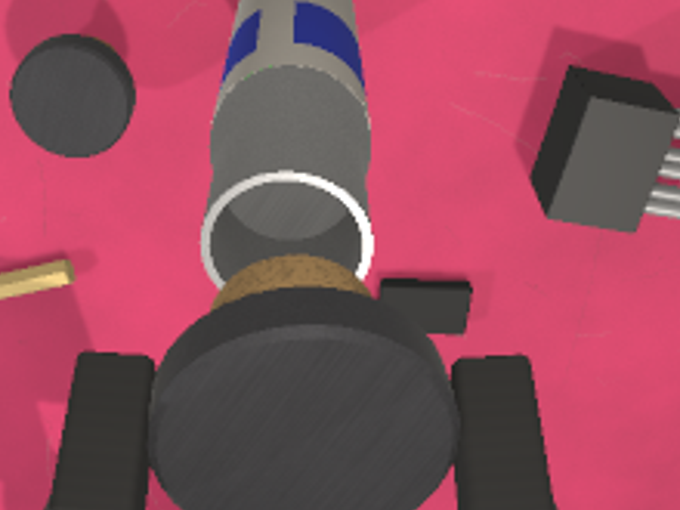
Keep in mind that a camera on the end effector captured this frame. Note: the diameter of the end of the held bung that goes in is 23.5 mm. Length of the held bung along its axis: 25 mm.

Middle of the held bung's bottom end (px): [293, 325]
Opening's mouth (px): [286, 247]
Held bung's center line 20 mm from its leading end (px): [302, 425]
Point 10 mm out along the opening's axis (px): [284, 280]
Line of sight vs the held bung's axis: 35°
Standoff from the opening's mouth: 35.7 mm
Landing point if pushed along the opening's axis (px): [296, 197]
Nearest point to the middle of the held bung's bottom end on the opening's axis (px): [280, 382]
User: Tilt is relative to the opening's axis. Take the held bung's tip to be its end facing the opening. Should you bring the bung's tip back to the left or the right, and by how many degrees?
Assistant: The right, 4°
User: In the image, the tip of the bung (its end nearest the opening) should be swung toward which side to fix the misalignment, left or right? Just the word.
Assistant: right
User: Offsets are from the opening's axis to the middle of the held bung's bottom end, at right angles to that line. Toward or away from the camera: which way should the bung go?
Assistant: Away from the camera
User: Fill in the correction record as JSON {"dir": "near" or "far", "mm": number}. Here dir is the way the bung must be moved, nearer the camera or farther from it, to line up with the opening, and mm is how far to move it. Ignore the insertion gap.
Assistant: {"dir": "far", "mm": 9.2}
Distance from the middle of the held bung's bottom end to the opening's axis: 9.3 mm
